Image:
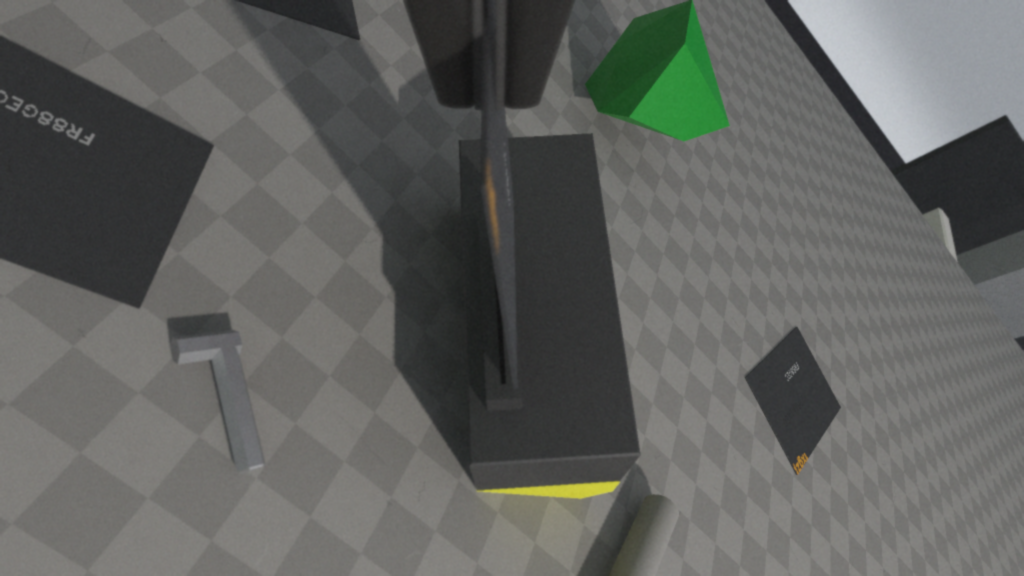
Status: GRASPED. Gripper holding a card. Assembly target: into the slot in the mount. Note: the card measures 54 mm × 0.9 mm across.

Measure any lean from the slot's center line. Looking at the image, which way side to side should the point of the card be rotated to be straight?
Left
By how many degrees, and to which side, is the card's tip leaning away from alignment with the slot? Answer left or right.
3 degrees, right
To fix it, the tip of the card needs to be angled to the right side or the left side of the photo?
It needs to be angled to the left side.
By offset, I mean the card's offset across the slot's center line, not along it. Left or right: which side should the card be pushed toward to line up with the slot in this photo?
left
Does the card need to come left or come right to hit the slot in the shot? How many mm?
Left, 4 mm
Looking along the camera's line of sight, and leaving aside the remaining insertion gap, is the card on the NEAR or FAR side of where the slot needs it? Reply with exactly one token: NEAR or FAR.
NEAR
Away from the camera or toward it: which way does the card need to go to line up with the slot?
away
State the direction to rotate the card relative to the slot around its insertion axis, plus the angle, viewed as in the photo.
counterclockwise, 3°
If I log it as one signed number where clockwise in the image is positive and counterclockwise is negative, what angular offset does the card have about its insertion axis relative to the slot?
3°
